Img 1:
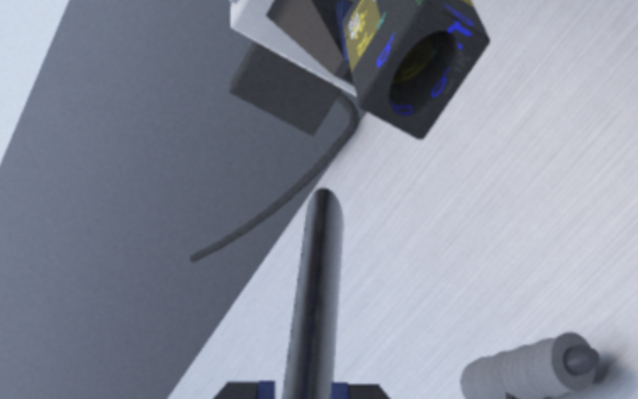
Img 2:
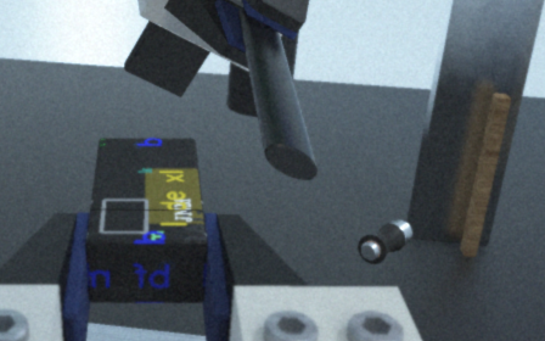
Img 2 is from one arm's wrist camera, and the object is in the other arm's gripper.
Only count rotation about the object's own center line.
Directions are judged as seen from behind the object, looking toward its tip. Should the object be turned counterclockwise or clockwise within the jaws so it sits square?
clockwise

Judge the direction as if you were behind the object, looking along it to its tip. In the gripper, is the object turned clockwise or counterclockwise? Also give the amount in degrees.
4° counterclockwise
